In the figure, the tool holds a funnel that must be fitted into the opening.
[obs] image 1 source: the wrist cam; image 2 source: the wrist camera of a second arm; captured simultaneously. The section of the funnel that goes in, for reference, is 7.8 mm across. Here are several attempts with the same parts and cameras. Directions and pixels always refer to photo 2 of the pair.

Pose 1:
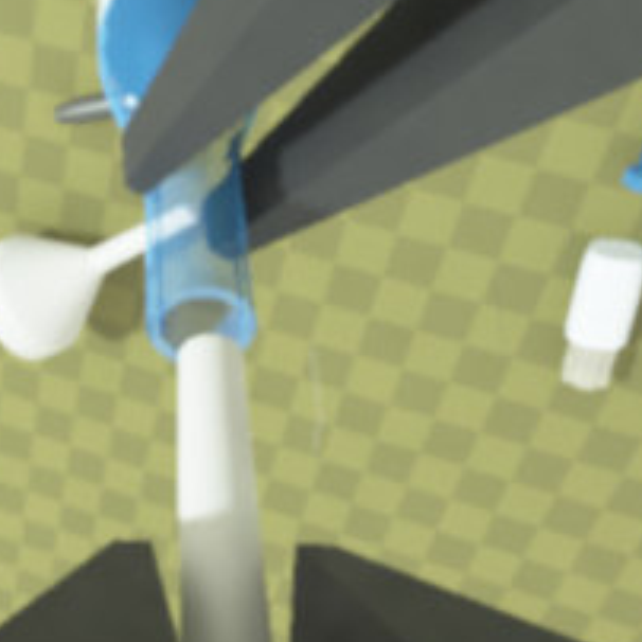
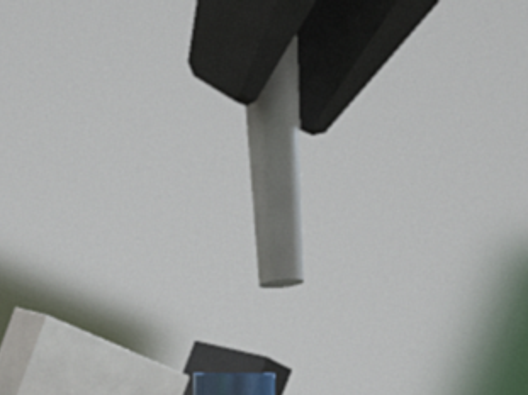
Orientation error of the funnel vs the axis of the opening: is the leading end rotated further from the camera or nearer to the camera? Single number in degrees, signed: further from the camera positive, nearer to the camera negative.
-3

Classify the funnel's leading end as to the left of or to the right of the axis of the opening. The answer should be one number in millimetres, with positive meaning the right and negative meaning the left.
7

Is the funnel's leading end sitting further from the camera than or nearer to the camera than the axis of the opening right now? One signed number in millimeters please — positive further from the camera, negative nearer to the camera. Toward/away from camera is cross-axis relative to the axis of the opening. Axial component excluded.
-5

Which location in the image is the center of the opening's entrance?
[233, 373]

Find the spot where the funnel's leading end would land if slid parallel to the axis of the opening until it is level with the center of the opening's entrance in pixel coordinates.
[279, 374]

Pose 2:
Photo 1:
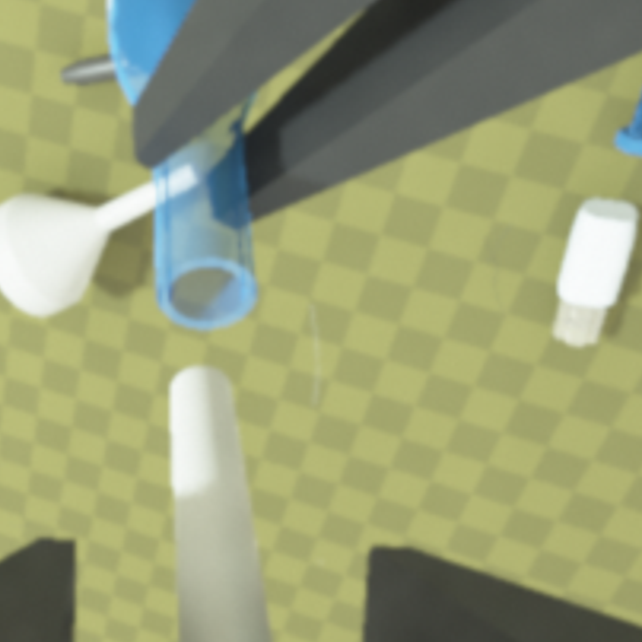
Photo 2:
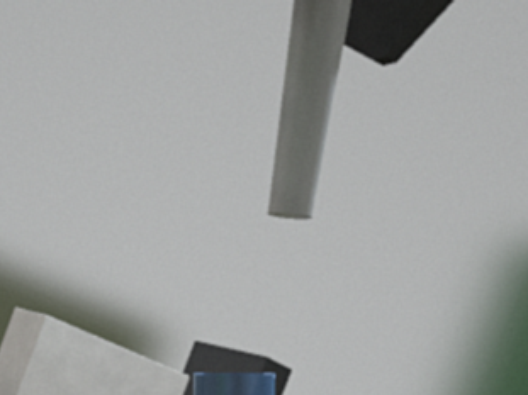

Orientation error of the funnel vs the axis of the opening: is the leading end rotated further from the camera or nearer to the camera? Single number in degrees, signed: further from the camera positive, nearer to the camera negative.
7

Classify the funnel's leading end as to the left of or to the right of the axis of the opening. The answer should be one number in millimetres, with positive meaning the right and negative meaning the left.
8

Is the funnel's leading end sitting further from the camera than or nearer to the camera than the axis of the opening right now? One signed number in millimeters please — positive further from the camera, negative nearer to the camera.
-3

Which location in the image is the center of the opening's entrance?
[233, 373]

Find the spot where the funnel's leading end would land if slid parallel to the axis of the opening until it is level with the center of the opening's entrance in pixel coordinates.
[286, 373]

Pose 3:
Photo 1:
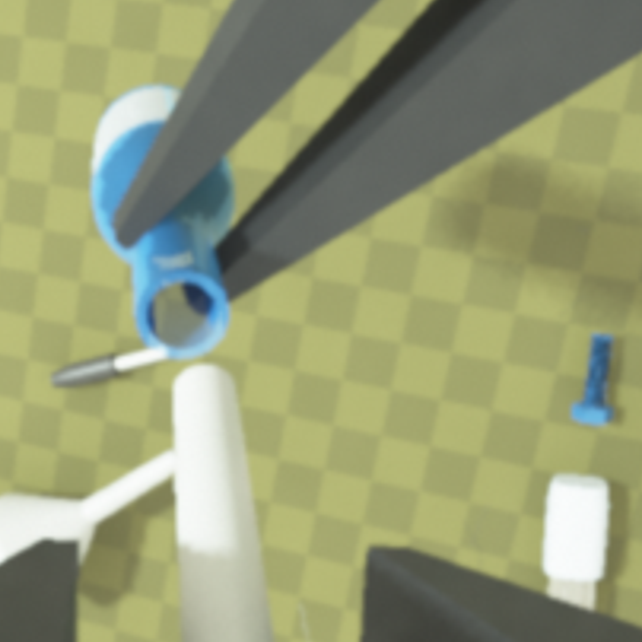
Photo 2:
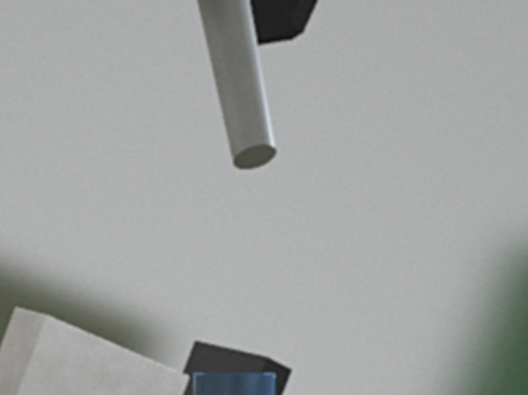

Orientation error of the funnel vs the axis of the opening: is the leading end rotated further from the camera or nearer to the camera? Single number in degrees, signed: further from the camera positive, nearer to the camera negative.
-10

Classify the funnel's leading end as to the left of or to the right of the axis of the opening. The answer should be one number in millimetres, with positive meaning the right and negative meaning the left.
3

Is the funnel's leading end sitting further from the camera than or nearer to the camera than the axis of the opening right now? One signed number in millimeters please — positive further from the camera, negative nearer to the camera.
-3

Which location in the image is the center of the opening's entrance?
[233, 373]

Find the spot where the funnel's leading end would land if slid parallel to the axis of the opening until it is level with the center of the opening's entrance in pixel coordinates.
[251, 373]
